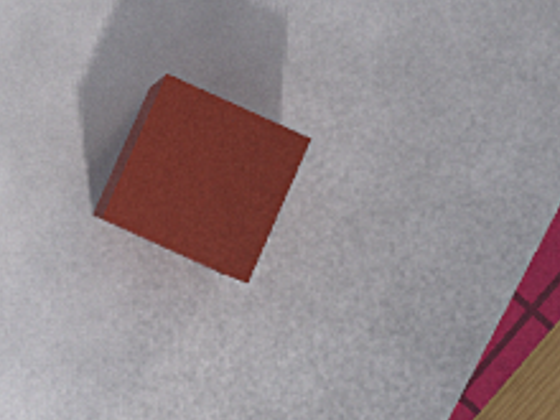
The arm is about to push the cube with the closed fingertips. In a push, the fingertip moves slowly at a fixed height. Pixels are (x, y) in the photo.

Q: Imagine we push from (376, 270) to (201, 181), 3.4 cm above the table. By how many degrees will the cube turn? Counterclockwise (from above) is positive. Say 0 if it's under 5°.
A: 0

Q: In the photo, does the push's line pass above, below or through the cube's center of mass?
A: Through it

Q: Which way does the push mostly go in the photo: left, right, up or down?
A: left
